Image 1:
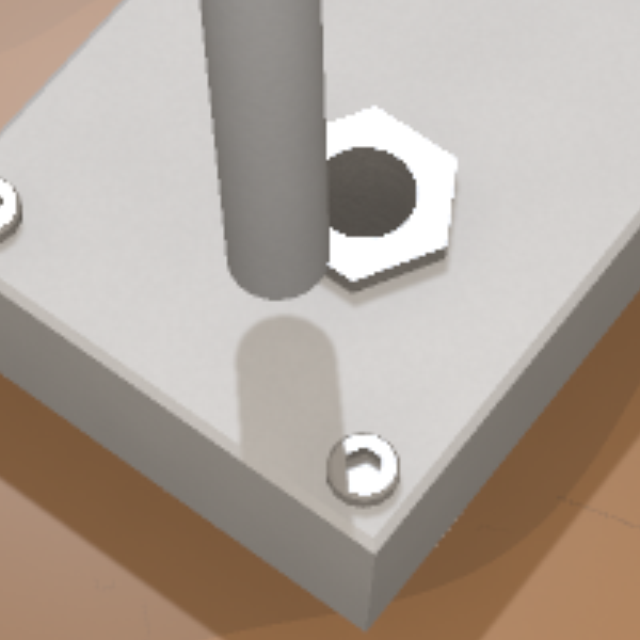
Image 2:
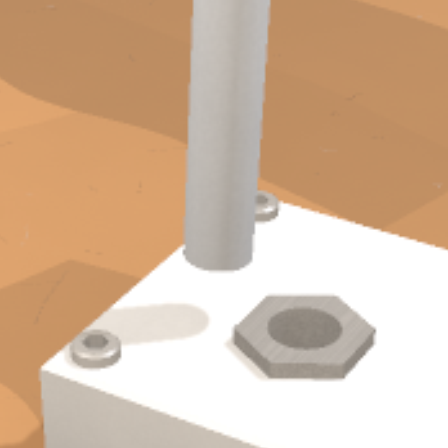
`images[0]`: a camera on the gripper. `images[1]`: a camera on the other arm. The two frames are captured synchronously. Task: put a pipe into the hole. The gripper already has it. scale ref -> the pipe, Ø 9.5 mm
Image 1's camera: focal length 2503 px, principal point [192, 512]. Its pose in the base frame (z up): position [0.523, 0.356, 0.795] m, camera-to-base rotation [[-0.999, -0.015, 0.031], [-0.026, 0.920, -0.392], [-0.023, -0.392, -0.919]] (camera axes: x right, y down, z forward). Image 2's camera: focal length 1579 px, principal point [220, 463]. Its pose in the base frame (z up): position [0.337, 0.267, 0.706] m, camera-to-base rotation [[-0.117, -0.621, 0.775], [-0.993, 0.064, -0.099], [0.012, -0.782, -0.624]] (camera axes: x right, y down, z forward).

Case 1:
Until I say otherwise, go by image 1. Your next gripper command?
Swing the pipe's top 3 degrees right and 2 degrees closer to the camera, pivoting on its tip. Shift the pipe 7.8 mm right and 11.3 mm farther from the camera. Then guide it straight in.
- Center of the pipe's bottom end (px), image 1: [278, 255]
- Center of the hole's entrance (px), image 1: [364, 192]
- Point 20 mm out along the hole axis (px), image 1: [373, 77]
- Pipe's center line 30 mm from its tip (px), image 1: [264, 61]
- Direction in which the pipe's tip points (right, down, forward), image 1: [0.07, 0.43, 0.90]
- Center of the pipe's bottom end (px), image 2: [217, 255]
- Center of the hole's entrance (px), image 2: [304, 328]
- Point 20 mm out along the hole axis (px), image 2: [311, 198]
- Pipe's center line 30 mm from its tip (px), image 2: [229, 43]
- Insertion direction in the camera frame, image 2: [-0.01, 0.78, 0.62]
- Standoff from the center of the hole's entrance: 7.2 mm
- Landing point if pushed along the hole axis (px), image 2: [217, 300]
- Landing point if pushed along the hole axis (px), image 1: [277, 292]
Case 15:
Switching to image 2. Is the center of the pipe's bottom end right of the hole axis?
No
